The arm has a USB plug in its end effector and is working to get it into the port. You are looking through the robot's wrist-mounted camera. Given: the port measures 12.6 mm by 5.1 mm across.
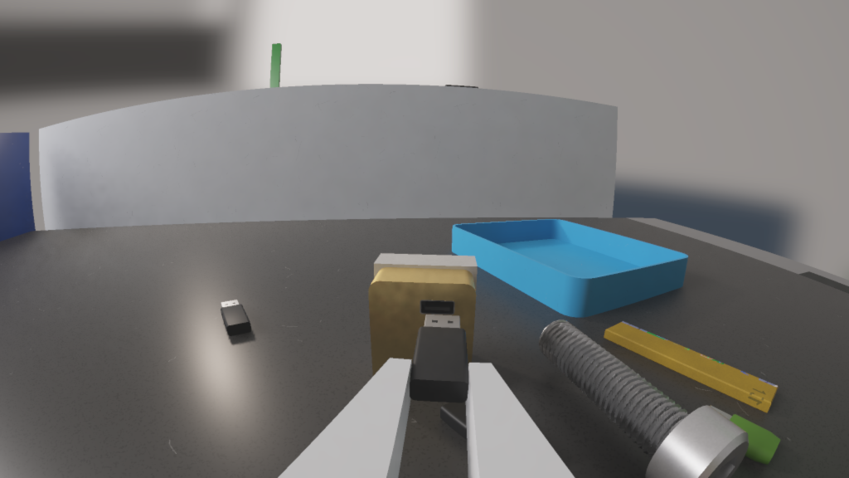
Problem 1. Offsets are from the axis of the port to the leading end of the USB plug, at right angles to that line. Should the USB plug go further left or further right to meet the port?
left
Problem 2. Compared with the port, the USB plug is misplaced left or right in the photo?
Right
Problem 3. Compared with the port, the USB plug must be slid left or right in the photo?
Left
